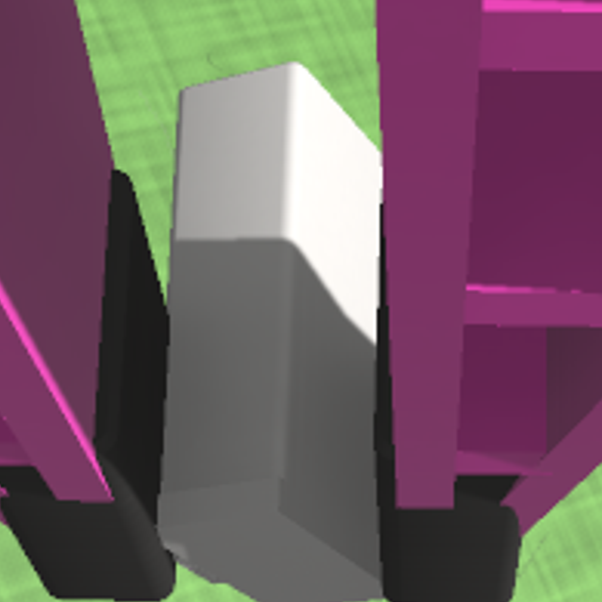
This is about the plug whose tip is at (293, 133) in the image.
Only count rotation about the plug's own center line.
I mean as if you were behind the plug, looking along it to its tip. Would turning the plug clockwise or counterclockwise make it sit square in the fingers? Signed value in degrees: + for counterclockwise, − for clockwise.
-24

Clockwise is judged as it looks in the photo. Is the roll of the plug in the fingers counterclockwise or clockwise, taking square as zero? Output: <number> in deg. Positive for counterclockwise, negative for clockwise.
+24
